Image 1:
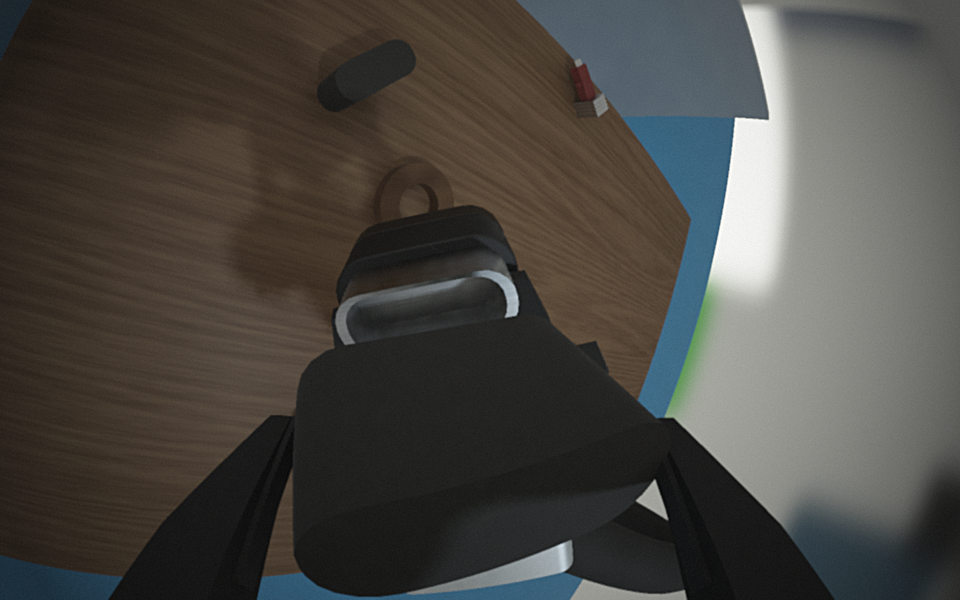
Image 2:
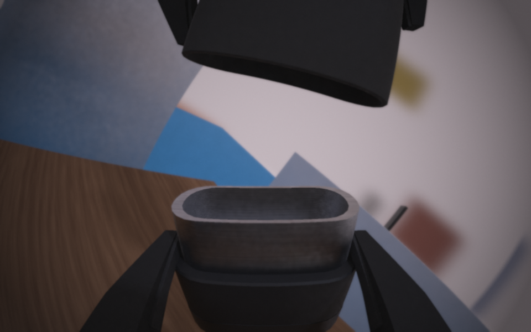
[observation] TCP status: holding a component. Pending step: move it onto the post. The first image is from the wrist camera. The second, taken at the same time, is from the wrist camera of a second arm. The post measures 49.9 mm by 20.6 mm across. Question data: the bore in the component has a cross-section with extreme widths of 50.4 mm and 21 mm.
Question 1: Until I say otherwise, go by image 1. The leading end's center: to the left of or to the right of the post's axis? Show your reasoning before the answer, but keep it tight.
Leading end at [438, 383], post at [425, 317]
Gap along the axis ≈ 31.6 mm
Pushed straight on, it lands at [436, 301]
Its miss has a component of 11.0 px right
Scale that way ≈ 3.81 px/mm
Offset = 11.0 / 3.81 = 2.9 mm
Answer: Right

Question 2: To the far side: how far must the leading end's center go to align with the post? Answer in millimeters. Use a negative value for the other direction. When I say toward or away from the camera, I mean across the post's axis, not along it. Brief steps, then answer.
Image 1: leading end at [438, 383], post at [425, 317]
Image 2: leading end at [281, 76], post at [265, 201]
Let g be the gap along the axis, d the offset away from image 1's camera, and s the offset to the right in image 1
s ≈ 2.9 mm
In image 1 it looks 12.6 mm out along the axis: 0.53 g + 0.85 d - 0.02 s = 12.6
In image 2 it looks 29.9 mm out along the axis: 0.89 g - 0.44 d - 0.1 s = 29.9
Solving: g = 31.6 mm, d = -4.8 mm
Answer: +4.8

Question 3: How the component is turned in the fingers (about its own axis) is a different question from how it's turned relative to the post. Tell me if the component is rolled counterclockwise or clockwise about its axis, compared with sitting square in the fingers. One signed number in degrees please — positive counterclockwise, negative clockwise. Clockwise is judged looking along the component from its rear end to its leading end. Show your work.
Across its leading end, its midline runs from [301, 408] to [560, 356]
Square in the fingers, that would run from [300, 405] to [560, 358]
So it's rolled about 1° counterclockwise
Answer: +1

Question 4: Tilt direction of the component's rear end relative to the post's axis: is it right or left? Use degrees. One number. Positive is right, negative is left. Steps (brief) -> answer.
Leading end at [438, 383]
30 mm back along its center line: [499, 508]
If it were straight, that would be at [446, 527]
The difference has a component of 52.5 px right
At about 7.48 px/mm, that's 52.5 / 7.48 = 7.0 mm
Its rear end leans asin(7.0 / 30) = 13° that way, so its leading end points left
Answer: +13

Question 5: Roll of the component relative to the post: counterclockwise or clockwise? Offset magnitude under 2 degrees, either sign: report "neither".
Clockwise

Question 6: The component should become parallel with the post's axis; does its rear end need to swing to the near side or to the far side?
Far side

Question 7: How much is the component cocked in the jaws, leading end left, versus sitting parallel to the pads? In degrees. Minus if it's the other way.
+19
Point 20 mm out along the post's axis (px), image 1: [424, 364]
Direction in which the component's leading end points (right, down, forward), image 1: [-0.34, -0.39, 0.86]
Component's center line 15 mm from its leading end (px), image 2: [295, 24]
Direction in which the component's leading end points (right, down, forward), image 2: [-0.25, 0.94, 0.24]
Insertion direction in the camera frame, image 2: [0.00, 0.95, 0.30]
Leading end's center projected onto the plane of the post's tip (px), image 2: [279, 194]

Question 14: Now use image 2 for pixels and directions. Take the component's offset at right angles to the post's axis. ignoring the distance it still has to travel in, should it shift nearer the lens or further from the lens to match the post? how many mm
nearer the lens, 4.2 mm

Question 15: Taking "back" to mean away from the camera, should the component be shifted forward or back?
forward
